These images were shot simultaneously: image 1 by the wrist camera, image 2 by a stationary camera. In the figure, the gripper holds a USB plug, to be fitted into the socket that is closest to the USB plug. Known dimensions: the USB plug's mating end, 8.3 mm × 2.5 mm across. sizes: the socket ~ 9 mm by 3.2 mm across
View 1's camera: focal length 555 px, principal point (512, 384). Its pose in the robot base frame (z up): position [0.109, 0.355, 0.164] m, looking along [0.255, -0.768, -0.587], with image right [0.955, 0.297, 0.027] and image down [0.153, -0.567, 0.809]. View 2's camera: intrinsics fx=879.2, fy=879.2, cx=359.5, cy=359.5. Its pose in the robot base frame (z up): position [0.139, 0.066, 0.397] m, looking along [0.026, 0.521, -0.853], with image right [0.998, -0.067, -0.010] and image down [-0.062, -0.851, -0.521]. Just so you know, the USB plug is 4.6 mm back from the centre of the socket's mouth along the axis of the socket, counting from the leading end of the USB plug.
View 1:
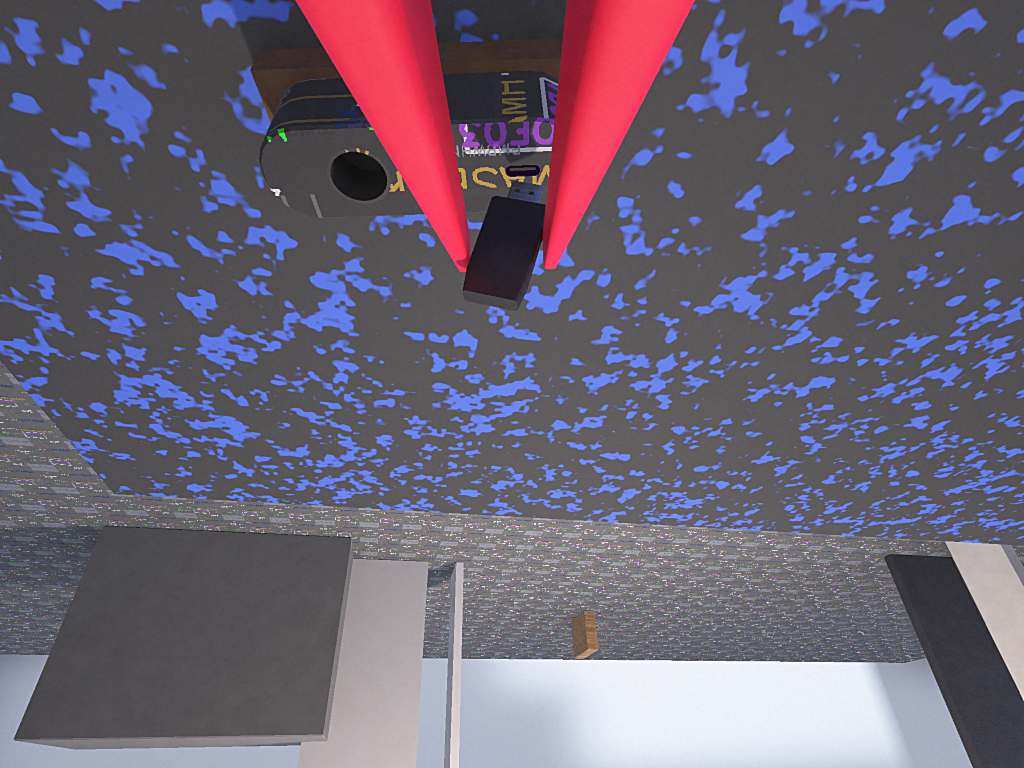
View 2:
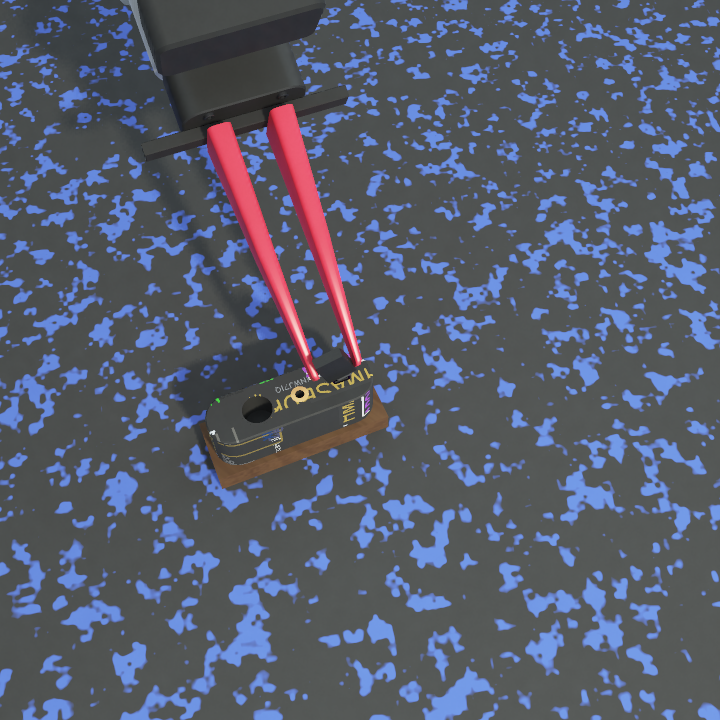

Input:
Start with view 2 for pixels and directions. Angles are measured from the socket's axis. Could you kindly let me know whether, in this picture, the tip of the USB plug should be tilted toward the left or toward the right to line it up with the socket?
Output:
The tip should be tilted toward the left.
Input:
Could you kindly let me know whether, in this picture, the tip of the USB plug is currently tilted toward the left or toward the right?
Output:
The tip is tilted toward the right.
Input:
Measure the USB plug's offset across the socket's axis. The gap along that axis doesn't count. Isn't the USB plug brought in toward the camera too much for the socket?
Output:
Yes
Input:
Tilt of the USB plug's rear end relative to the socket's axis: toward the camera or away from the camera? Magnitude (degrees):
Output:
toward, 17°
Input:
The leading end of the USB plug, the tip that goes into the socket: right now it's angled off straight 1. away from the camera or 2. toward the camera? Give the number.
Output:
1
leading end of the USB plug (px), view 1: (527, 185)
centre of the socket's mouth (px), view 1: (522, 170)
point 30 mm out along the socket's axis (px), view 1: (527, 248)
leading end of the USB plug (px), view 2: (344, 375)
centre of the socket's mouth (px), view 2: (341, 379)
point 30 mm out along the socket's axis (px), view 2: (339, 345)
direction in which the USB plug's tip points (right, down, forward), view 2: [0.20, 0.23, 0.95]
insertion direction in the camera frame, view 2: [0.01, 0.52, 0.85]
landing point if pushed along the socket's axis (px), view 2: (344, 380)
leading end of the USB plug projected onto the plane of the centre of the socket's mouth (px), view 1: (526, 174)
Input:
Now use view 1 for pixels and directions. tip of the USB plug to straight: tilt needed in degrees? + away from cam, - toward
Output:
+12°
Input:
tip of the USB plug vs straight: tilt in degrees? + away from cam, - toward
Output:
-12°
